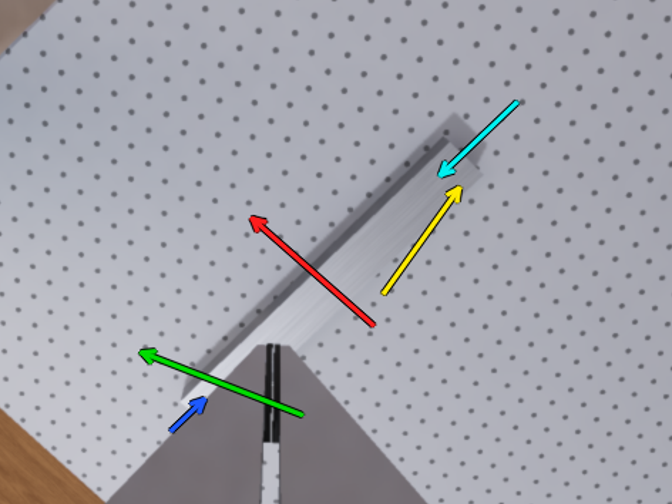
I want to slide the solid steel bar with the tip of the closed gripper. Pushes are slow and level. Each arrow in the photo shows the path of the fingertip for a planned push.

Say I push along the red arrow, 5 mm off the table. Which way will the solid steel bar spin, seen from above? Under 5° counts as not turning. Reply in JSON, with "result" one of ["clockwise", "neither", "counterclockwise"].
{"result": "counterclockwise"}
